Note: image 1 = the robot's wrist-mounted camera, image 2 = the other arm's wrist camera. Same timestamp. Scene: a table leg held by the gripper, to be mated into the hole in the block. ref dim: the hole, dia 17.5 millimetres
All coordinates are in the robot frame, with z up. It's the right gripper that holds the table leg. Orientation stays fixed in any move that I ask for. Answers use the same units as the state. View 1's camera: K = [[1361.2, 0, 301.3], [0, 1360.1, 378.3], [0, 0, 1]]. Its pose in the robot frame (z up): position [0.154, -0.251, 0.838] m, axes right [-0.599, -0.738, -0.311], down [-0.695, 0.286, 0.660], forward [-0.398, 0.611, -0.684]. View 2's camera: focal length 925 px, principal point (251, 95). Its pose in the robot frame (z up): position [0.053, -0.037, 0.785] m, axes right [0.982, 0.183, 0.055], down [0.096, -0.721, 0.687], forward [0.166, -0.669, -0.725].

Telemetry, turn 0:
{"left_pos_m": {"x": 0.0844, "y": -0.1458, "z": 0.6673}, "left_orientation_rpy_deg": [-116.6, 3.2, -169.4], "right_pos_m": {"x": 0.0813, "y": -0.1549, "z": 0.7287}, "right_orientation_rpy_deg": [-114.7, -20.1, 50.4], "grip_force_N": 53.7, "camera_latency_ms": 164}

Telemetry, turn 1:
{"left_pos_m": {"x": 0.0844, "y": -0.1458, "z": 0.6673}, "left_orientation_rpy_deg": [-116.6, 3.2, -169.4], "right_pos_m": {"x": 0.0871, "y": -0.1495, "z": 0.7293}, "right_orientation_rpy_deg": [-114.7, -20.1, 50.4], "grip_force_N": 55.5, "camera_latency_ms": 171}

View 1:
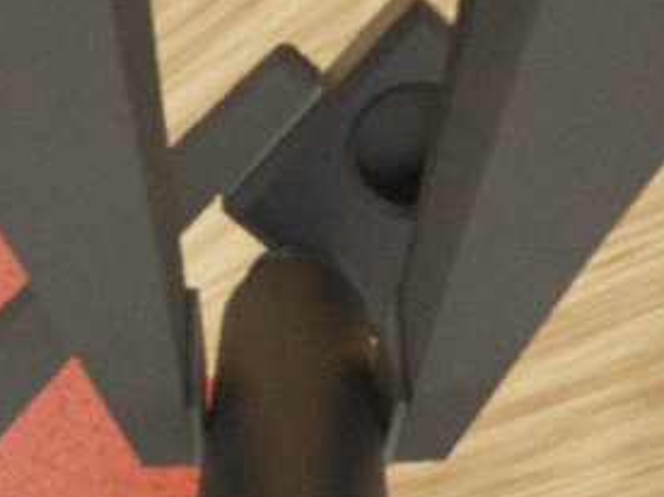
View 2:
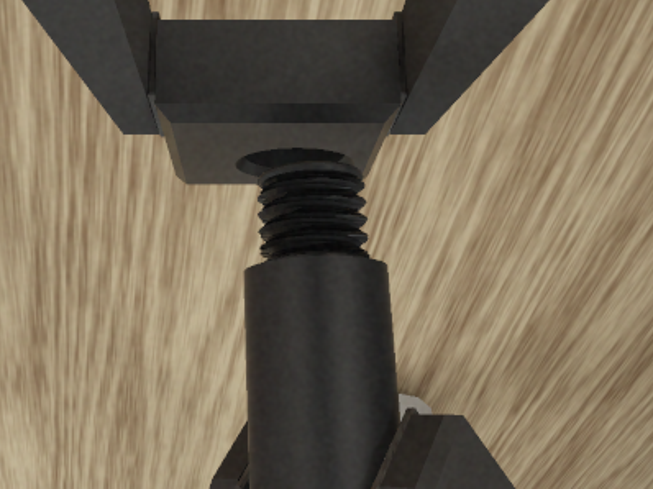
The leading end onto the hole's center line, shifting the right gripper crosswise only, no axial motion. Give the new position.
{"x": 0.0908, "y": -0.1716, "z": 0.7179}
